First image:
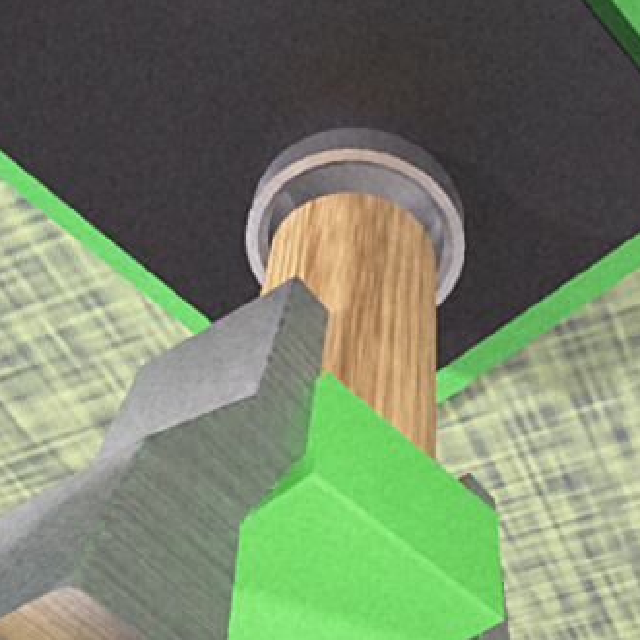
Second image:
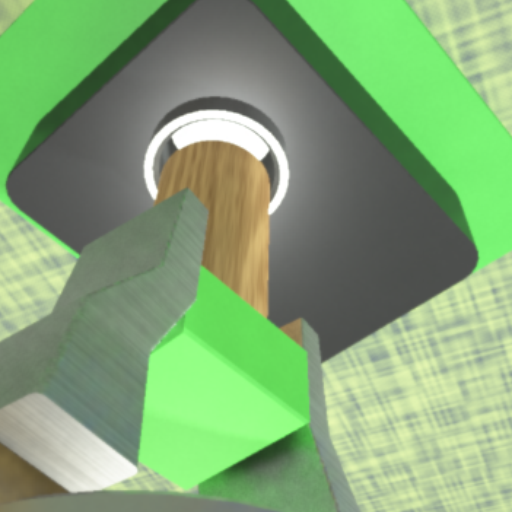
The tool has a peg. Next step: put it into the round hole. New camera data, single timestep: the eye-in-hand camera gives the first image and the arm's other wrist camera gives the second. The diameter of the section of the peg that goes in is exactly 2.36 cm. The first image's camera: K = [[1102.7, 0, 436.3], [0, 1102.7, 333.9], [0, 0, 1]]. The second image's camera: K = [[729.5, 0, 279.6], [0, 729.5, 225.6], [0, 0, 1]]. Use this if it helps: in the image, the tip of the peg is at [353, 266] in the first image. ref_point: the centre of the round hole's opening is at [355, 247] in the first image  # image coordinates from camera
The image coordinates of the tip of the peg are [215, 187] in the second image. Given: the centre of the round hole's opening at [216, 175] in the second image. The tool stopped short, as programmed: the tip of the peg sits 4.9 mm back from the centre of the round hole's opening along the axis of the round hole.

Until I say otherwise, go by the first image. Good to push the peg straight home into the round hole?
Yes. It's lined up and straight, so guide it straight in.
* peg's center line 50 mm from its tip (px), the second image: [192, 358]
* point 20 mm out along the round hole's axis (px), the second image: [209, 229]
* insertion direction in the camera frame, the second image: [0.00, -0.59, 0.81]
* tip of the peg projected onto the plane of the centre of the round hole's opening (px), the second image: [216, 175]
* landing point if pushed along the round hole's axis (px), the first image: [355, 247]
